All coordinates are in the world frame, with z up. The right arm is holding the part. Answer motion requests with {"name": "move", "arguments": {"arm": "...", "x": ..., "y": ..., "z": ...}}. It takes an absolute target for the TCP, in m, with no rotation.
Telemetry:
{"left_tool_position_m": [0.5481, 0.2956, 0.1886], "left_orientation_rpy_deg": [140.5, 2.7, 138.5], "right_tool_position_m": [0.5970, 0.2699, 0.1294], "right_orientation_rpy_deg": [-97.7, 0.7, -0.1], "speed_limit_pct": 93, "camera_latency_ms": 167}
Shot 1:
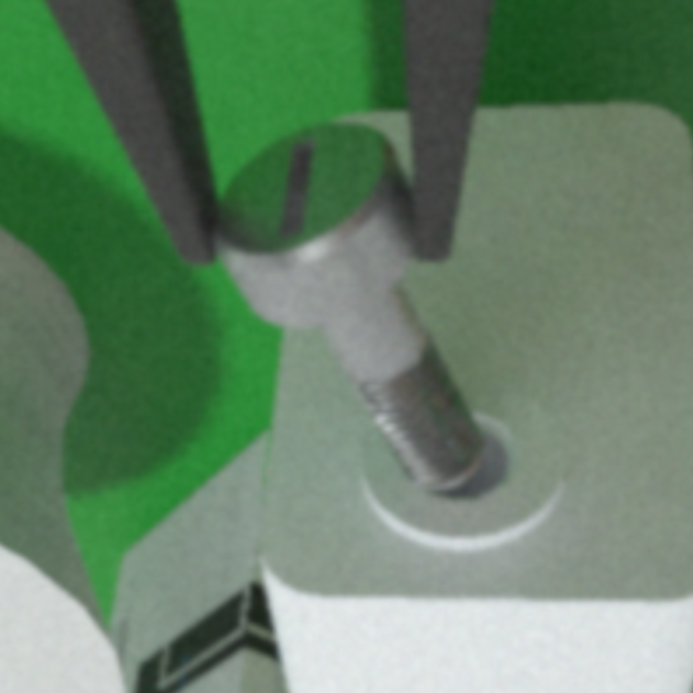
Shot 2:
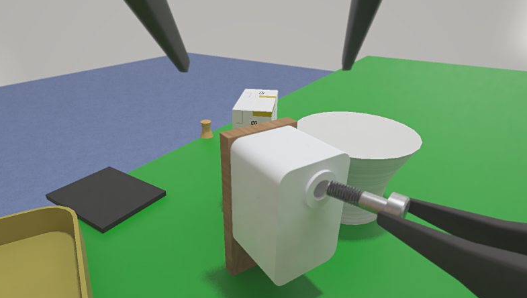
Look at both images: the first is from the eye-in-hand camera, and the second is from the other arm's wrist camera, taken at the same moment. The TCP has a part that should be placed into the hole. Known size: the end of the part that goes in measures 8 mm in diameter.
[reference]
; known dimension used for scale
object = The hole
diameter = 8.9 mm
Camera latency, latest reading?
167 ms
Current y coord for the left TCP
0.2956 m
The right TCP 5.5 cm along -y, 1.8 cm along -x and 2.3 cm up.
{"name": "move", "arguments": {"arm": "right", "x": 0.5790, "y": 0.2149, "z": 0.1524}}
